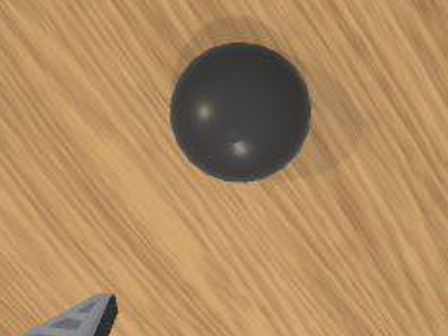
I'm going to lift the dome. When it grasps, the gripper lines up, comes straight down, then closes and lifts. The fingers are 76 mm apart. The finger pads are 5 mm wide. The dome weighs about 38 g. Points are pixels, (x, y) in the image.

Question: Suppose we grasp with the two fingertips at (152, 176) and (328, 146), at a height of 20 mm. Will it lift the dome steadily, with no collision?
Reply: No.
